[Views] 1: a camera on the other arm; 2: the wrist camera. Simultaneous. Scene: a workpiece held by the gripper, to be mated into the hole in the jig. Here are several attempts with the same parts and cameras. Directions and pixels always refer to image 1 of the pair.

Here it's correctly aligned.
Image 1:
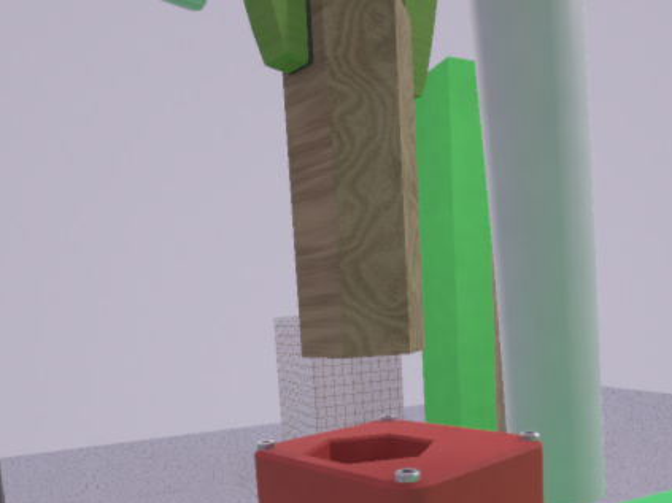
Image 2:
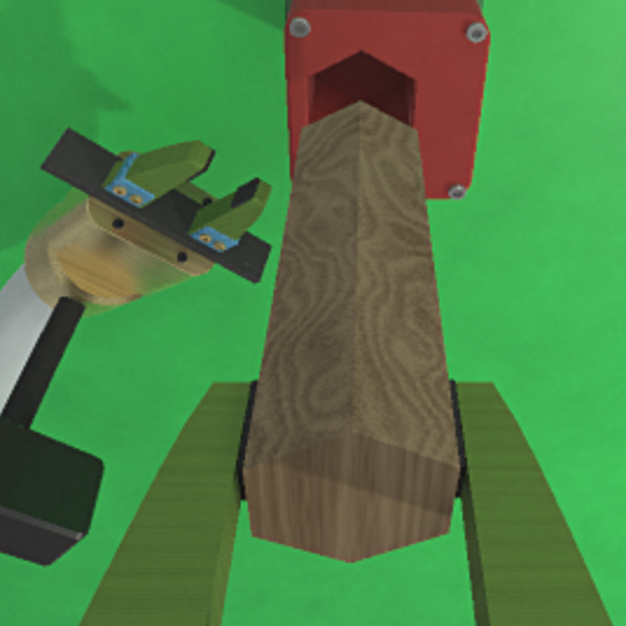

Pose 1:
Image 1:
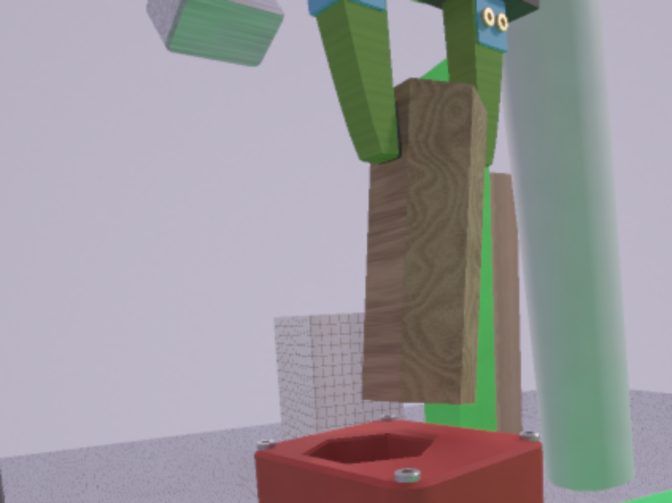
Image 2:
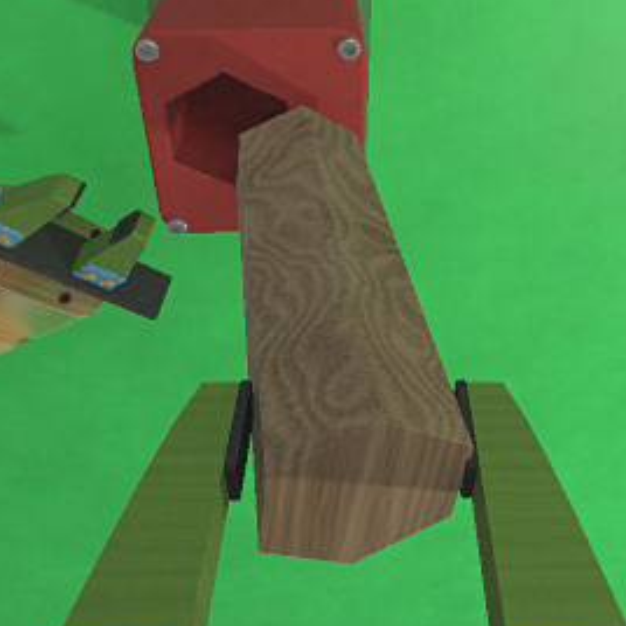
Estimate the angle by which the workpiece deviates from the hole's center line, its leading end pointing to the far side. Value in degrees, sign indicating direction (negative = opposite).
-6

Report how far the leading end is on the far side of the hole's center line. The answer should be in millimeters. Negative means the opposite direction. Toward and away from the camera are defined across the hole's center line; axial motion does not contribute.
12.6

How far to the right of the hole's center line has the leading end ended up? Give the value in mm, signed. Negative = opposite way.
16.8

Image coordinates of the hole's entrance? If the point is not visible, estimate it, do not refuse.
(369, 447)

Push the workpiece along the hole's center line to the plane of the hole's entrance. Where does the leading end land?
(420, 436)

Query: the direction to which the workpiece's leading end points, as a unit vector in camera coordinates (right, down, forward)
[-0.04, 1.00, 0.02]
